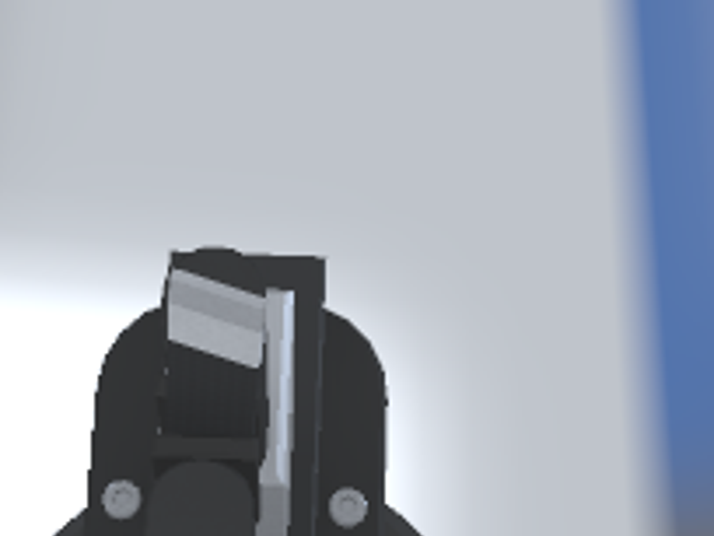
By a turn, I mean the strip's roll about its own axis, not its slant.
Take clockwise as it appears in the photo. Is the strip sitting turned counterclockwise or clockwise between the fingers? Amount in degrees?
clockwise, 17.9 degrees
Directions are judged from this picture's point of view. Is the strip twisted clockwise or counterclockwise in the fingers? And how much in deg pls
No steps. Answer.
clockwise, 17.9 degrees
